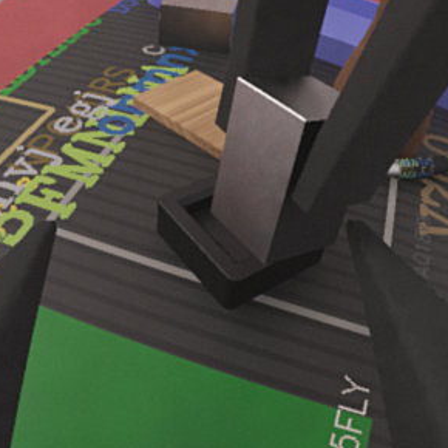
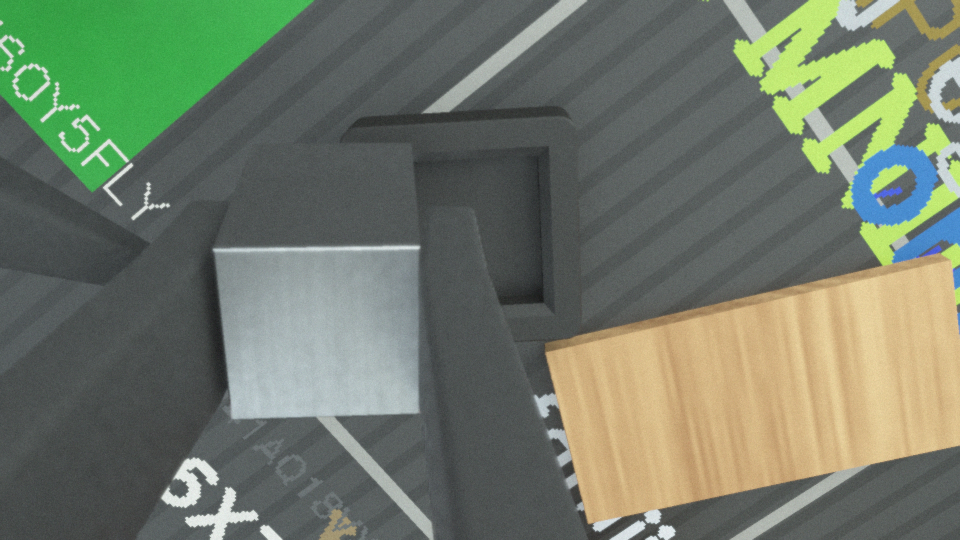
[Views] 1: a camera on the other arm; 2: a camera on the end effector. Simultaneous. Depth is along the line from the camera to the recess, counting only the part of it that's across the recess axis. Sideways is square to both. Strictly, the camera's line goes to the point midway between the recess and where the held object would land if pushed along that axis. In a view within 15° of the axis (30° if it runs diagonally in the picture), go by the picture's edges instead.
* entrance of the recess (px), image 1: [245, 212]
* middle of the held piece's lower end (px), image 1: [272, 228]
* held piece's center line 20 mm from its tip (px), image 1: [289, 167]
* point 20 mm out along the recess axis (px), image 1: [253, 166]
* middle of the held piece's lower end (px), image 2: [335, 214]
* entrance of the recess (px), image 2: [464, 237]
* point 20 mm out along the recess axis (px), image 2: [461, 269]
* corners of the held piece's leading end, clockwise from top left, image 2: [252, 142], [411, 142], [411, 280], [264, 283]
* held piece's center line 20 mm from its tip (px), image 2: [330, 266]
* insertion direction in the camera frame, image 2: [0.01, -0.30, 0.95]
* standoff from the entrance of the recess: 15.6 mm
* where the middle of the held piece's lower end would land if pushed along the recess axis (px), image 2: [349, 194]
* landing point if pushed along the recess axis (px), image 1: [263, 264]

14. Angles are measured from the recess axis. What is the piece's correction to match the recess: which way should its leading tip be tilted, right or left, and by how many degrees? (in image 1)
Right, 2 degrees

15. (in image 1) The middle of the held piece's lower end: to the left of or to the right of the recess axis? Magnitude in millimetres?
9.3 mm right

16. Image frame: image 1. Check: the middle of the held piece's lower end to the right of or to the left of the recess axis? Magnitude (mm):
9.3 mm right

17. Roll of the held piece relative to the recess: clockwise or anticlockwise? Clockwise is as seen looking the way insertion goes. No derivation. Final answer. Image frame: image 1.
clockwise

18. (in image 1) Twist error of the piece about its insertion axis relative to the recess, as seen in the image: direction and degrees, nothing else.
clockwise 5°

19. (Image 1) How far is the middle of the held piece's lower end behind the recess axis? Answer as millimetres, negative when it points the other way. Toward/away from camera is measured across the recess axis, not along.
-21.3

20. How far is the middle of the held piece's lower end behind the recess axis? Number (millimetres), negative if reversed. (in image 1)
-21.3

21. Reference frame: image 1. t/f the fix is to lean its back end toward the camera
true

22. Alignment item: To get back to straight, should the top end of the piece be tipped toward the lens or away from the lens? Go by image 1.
The top end should be tipped 11° toward the lens.

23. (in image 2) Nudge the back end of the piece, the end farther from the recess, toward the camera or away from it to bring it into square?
Toward the camera
